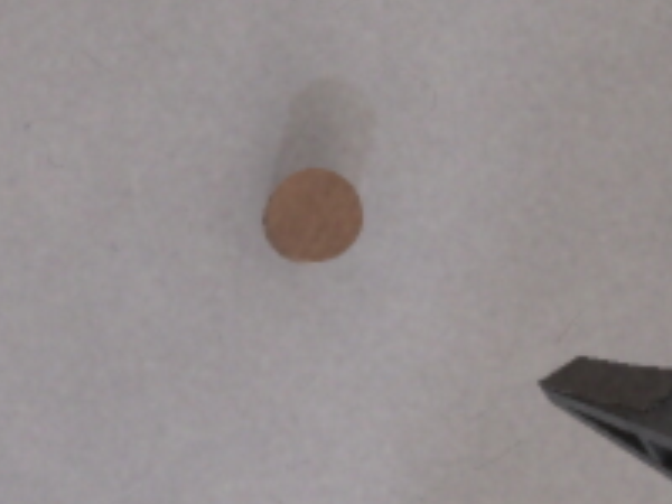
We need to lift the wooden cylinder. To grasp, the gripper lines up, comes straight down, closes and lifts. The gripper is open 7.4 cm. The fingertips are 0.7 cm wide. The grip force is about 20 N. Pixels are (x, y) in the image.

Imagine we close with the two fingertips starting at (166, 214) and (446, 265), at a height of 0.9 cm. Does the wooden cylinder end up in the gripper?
Yes.
